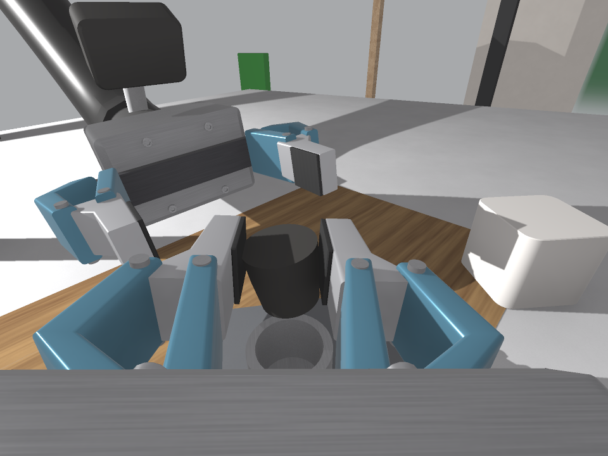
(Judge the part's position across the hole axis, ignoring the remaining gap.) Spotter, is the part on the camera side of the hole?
No
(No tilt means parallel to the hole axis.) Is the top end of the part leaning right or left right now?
Left
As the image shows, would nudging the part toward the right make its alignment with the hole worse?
Yes
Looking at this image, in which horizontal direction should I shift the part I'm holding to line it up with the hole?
To the left.
